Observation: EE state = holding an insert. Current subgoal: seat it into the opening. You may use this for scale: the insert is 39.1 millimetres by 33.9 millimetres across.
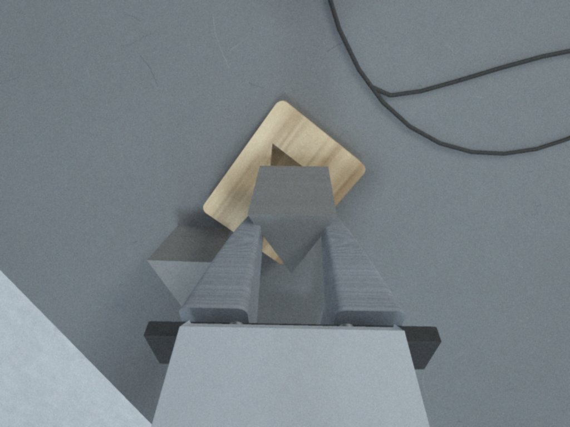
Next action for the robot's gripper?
Swing the insert's tail end 12.3° up in the image, pivoting on its leading end. Turn it 37.1° clockwise, as seen from its tail end. Shift the insert 0.0039 m left. Then guide it straight in.
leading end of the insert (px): (293,183)
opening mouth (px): (287,178)
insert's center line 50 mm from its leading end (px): (291,232)
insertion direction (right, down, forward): [0.03, -0.34, 0.94]
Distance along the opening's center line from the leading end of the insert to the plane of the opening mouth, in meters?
Can't tell exactly when looking along the axis: roughly 0.0010 to 0.0230 m. A side view would help.
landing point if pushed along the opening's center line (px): (293,179)
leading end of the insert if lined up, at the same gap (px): (287,183)
